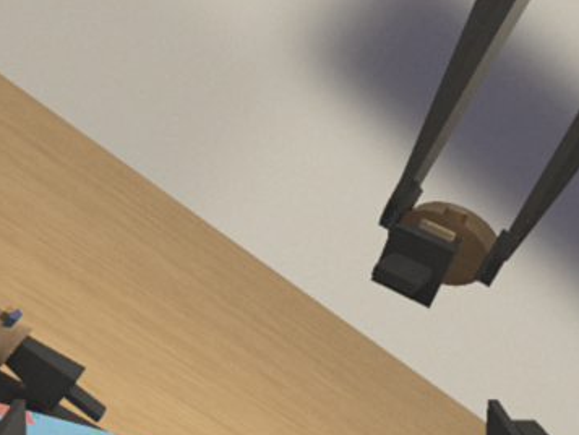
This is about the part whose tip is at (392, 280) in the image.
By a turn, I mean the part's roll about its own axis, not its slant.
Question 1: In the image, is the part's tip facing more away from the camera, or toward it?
Toward
